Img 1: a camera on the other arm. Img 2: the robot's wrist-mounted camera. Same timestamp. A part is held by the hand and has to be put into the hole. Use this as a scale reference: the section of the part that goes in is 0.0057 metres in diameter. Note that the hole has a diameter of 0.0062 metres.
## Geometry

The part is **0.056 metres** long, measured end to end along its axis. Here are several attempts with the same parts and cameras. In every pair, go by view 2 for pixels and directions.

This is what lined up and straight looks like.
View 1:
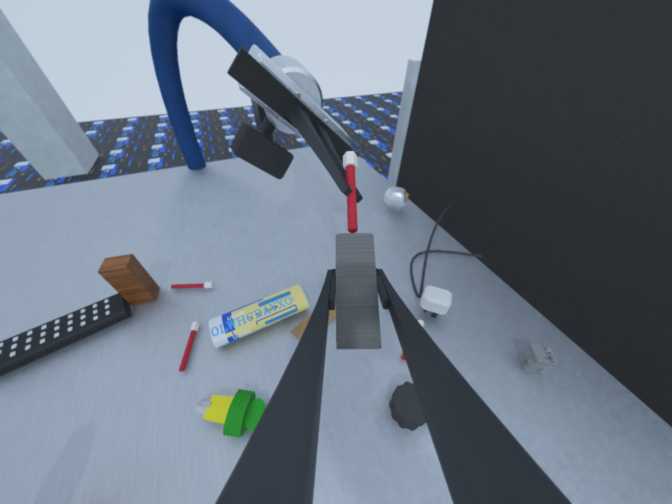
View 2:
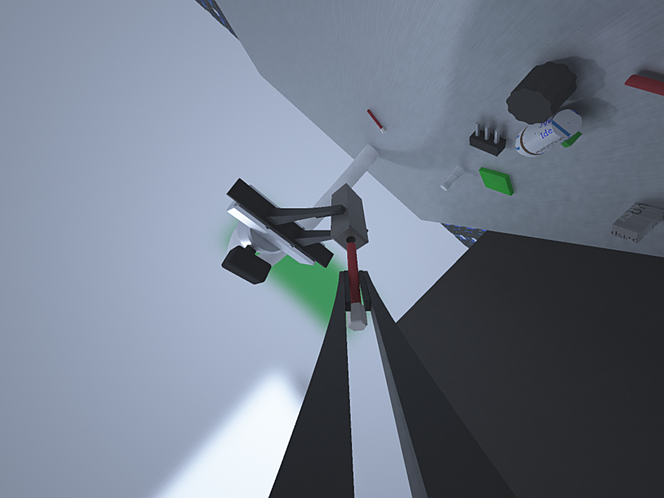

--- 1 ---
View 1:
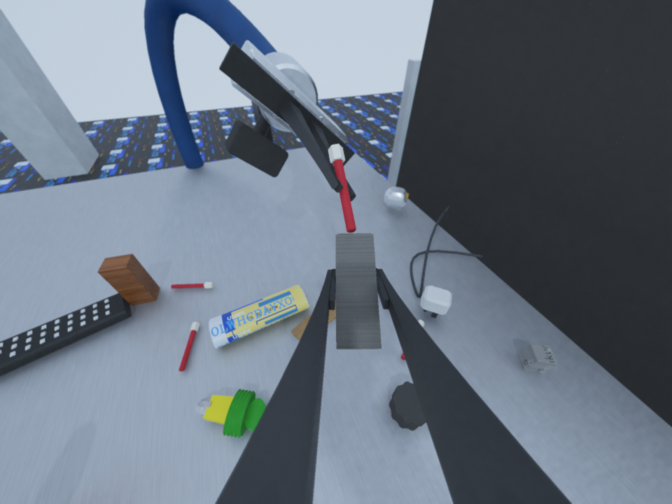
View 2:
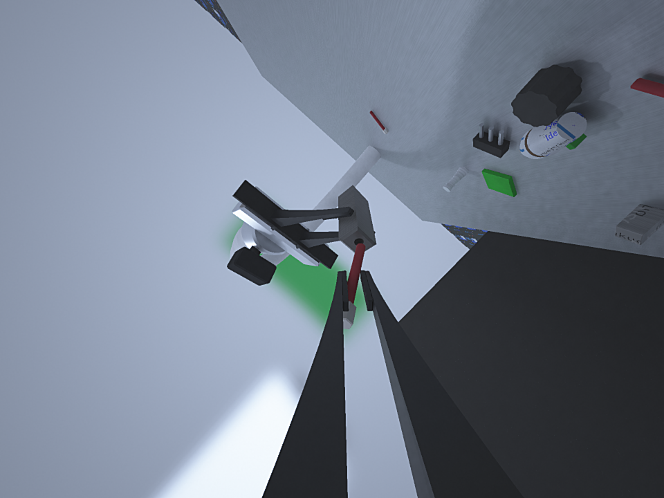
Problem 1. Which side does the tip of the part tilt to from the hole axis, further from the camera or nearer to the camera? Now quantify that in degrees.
further, 3°
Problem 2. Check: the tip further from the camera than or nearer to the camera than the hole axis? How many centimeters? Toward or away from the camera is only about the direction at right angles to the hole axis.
nearer, 0.13 cm
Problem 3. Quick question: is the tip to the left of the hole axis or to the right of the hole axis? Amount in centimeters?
right, 0.11 cm
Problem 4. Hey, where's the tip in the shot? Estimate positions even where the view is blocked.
[361, 246]

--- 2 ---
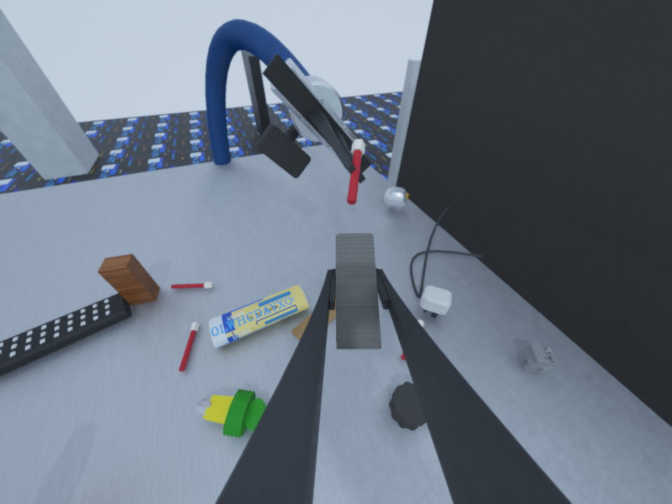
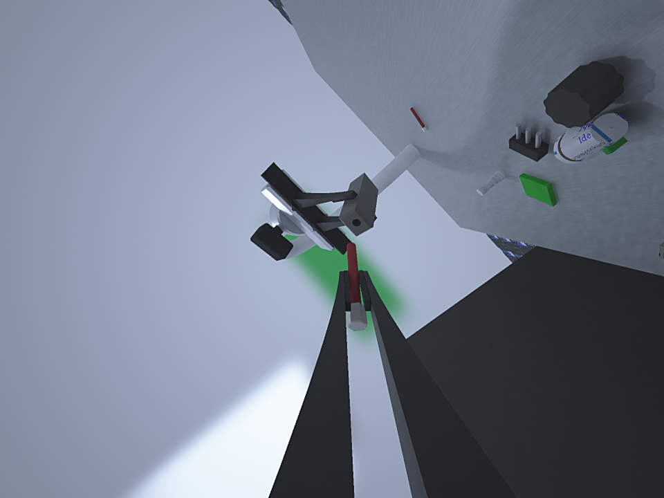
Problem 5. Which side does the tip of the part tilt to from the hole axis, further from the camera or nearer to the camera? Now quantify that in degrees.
further, 2°
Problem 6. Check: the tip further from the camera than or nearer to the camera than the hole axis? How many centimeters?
0.00 cm
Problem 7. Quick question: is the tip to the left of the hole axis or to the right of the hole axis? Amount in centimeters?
left, 0.01 cm
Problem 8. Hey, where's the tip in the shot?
[351, 245]

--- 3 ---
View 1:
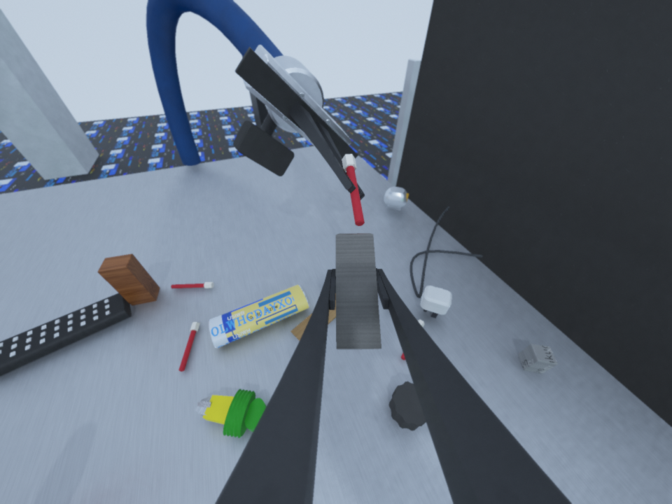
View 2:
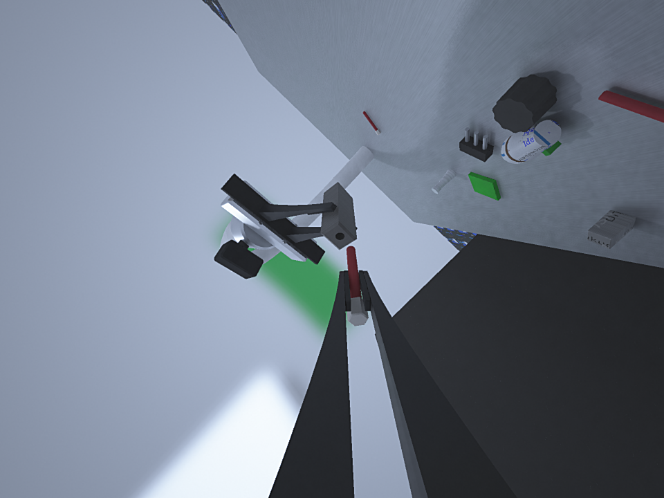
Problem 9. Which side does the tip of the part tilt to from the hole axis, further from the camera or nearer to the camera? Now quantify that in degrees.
further, 8°
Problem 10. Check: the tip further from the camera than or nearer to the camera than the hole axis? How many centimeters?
further, 0.10 cm
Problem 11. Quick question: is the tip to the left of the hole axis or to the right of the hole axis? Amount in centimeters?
right, 0.66 cm
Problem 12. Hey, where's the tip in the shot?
[350, 248]

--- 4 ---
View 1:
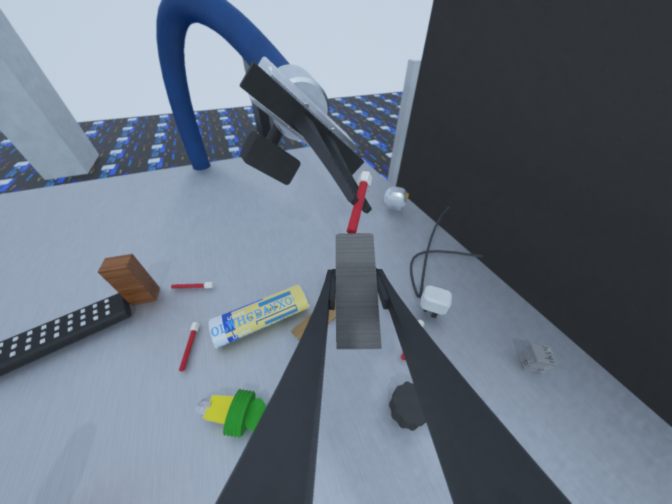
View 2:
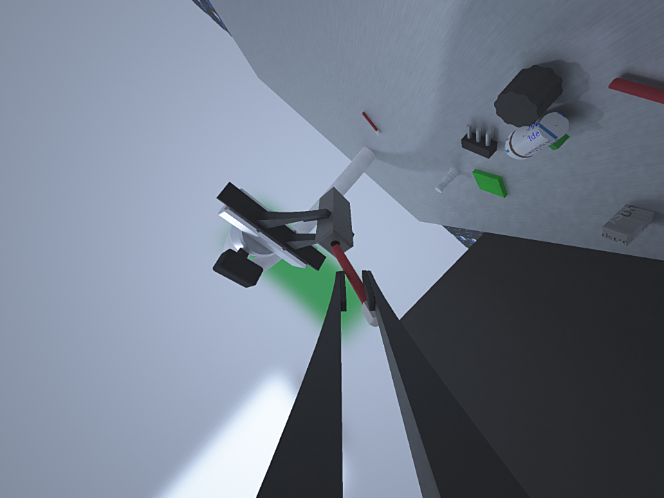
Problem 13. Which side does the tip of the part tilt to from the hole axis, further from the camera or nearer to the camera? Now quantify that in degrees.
further, 1°
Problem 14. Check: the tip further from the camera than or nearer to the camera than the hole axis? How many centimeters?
nearer, 0.13 cm
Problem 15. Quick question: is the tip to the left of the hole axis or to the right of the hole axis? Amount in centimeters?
right, 0.01 cm
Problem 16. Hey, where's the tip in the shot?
[335, 247]

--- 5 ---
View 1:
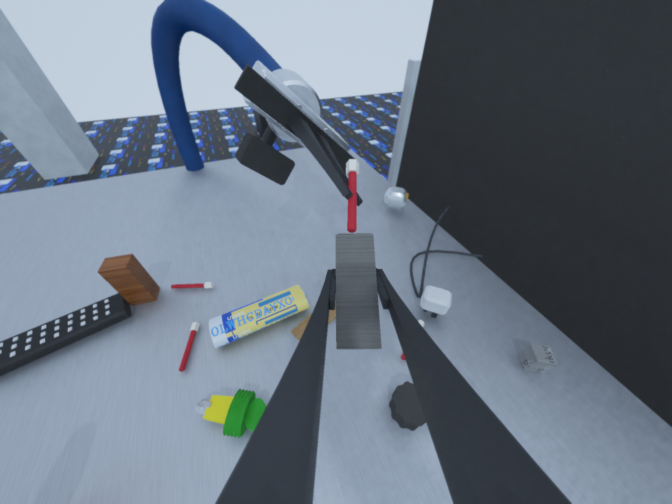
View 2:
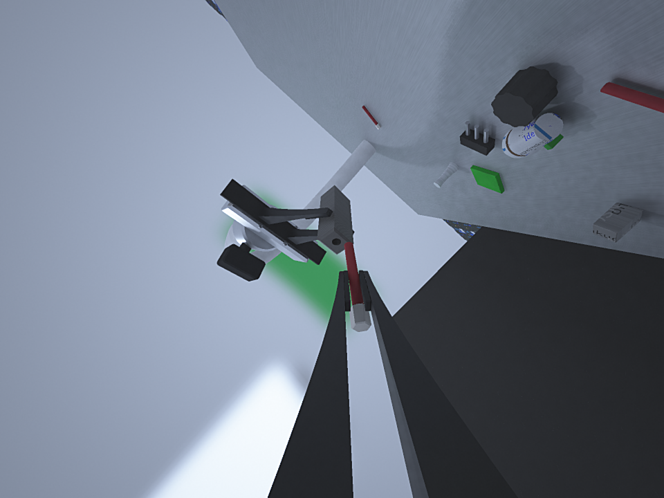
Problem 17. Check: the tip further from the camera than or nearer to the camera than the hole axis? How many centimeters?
nearer, 0.66 cm
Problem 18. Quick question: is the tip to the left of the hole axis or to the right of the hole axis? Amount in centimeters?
right, 0.77 cm
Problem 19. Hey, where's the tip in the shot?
[348, 244]
